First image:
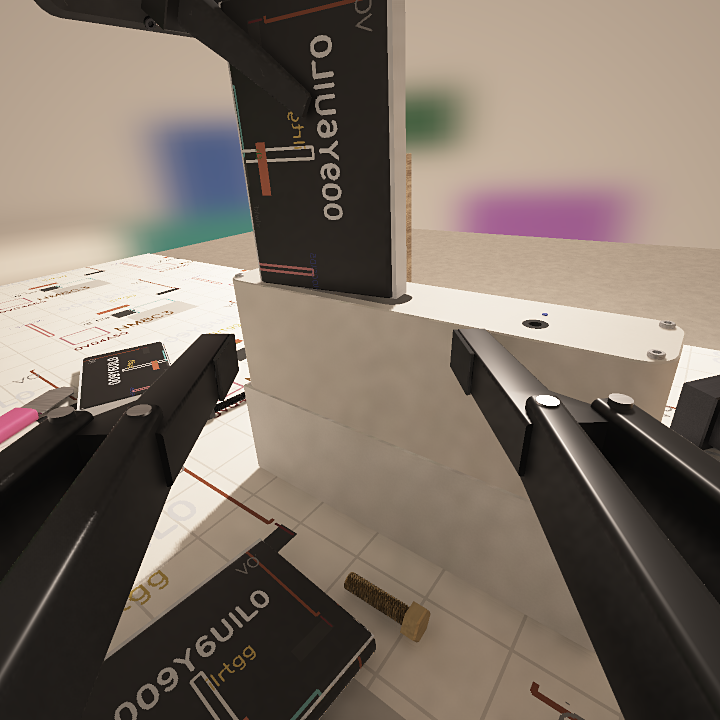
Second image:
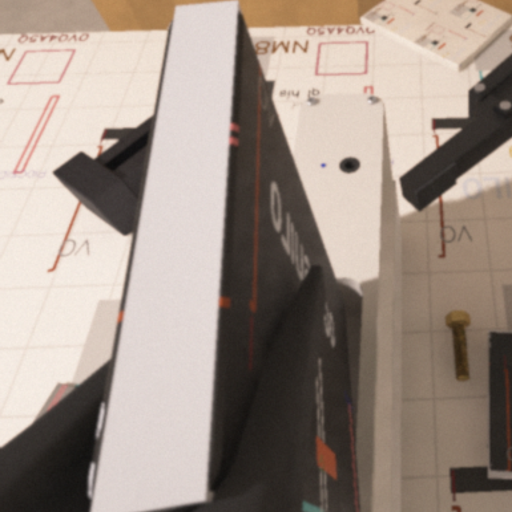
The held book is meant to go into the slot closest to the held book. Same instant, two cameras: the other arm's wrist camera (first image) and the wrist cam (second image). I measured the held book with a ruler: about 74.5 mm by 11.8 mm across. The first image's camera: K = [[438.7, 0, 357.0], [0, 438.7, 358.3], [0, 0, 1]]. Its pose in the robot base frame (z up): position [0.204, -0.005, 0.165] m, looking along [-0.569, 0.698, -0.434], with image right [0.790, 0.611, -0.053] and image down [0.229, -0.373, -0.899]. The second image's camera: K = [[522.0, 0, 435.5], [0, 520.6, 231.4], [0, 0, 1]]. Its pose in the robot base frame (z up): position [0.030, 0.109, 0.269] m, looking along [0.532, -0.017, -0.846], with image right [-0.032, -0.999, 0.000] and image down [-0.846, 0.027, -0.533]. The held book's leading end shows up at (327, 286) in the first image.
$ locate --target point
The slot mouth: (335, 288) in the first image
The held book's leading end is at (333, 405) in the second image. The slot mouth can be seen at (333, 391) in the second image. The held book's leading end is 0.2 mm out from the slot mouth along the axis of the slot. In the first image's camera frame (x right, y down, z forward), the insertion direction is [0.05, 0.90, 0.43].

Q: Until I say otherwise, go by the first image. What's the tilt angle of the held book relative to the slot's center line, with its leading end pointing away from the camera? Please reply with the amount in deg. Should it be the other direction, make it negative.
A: 0.0

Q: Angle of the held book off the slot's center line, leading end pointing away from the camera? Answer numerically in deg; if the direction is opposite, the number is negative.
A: 0.0

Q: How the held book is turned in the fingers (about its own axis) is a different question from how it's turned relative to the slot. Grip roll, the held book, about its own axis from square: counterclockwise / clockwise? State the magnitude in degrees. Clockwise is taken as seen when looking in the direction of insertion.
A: counterclockwise, 9.2°

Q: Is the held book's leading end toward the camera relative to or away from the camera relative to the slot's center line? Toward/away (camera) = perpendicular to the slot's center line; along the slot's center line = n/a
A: away

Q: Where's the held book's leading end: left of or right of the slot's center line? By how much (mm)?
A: left, 3.3 mm

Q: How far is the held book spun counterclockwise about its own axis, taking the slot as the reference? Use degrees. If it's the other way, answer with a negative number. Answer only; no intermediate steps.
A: 7.4
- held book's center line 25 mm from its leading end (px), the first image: (322, 230)
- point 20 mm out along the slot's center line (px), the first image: (331, 243)
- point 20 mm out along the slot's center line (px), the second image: (321, 371)
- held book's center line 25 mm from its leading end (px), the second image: (317, 381)
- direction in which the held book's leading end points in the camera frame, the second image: [0.00, 0.53, 0.85]
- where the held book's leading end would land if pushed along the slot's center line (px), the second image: (333, 405)
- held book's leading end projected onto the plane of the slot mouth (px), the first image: (327, 286)

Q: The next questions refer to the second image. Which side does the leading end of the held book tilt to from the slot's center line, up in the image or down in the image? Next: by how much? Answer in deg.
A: 0.0°
